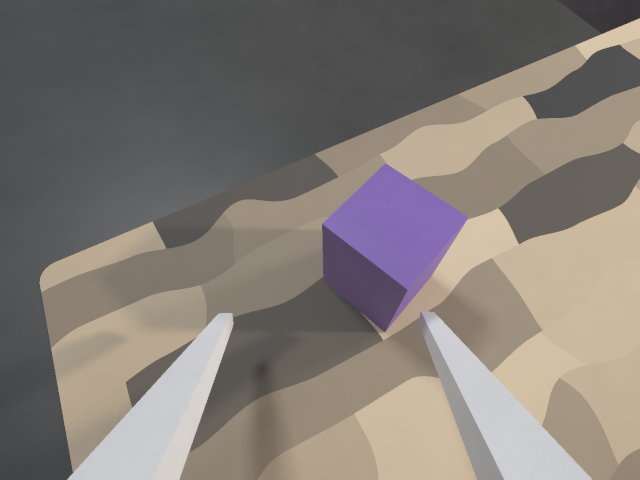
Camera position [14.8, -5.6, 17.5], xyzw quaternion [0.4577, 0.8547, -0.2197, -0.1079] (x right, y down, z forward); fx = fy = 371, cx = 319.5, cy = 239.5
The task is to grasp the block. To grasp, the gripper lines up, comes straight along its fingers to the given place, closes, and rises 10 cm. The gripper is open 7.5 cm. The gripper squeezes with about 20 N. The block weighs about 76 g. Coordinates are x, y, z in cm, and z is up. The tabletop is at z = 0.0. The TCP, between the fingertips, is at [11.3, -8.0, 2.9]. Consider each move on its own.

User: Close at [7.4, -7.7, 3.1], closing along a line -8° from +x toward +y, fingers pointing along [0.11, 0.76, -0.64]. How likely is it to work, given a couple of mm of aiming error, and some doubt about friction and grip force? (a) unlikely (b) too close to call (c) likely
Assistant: c

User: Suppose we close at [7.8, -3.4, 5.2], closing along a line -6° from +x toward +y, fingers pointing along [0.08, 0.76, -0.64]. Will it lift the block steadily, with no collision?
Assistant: No.

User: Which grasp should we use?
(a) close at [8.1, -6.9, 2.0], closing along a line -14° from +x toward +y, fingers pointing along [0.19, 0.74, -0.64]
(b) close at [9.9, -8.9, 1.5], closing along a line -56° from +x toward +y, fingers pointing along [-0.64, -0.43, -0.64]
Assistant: (a)

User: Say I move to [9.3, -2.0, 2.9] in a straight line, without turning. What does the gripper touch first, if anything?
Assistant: Nothing

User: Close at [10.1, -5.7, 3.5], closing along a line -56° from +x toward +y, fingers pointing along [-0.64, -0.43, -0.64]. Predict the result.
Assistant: The fingers miss it, and close on air.

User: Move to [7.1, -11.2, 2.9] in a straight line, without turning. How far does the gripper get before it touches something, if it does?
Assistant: About 1.0 cm

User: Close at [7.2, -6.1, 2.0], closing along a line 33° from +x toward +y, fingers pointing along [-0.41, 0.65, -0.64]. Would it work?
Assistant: Yes.

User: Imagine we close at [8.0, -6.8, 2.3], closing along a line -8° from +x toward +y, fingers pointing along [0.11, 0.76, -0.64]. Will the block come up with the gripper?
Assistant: Yes

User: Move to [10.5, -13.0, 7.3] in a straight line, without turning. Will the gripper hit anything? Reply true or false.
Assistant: true

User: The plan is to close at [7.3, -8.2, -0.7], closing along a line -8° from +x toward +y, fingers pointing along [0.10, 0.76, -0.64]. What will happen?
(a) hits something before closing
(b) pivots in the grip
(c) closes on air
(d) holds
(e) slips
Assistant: a

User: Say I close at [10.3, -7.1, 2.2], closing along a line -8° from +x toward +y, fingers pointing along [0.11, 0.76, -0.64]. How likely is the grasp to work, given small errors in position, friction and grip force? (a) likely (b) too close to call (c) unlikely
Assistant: c

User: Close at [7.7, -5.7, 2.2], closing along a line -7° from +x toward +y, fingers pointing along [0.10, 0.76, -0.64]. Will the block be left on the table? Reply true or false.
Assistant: false

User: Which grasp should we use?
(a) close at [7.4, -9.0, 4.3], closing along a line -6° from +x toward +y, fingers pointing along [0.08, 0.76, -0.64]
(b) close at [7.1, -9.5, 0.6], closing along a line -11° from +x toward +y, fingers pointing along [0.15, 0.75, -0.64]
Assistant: (a)
